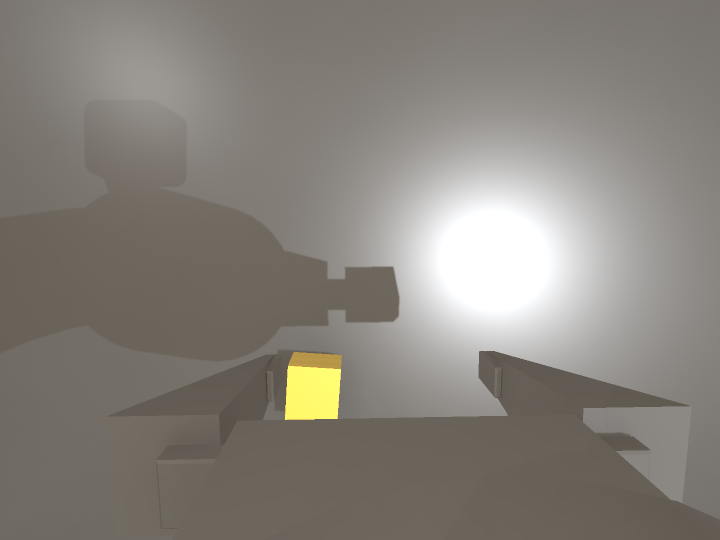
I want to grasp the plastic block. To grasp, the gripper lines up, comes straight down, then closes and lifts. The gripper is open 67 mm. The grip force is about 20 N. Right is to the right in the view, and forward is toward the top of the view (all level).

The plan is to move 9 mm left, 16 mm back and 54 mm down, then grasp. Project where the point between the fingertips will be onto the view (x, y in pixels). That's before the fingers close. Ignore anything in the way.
(354, 358)

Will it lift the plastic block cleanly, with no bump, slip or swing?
No.
